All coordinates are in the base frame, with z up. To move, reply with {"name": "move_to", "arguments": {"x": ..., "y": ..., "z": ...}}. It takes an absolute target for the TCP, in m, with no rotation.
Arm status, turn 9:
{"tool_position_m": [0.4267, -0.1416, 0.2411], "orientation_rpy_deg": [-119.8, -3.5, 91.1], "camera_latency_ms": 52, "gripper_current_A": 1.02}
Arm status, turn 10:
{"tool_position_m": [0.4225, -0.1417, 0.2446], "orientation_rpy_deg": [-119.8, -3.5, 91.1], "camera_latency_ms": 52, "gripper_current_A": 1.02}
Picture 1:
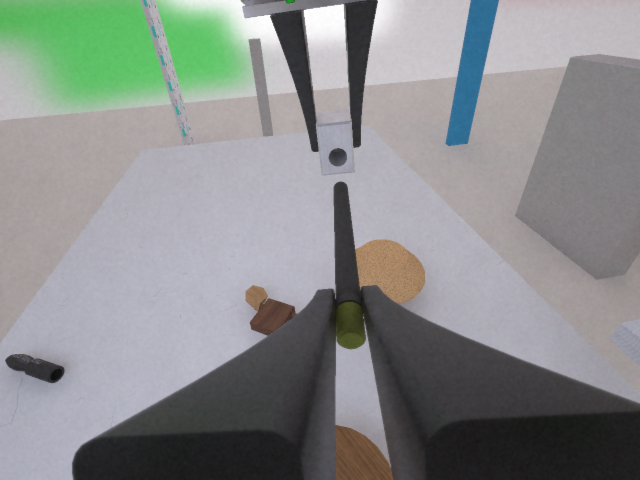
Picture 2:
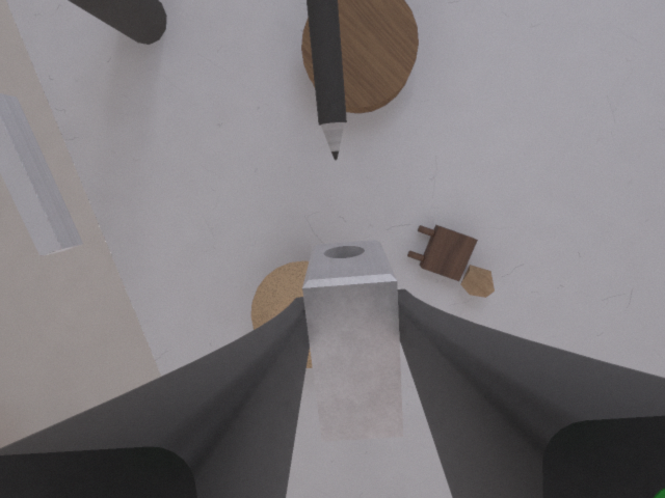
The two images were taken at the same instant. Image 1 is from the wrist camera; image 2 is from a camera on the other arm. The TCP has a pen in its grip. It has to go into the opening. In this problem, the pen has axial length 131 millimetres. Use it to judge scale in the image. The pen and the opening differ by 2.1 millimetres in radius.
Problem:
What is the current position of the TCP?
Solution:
[0.4225, -0.1417, 0.2446]
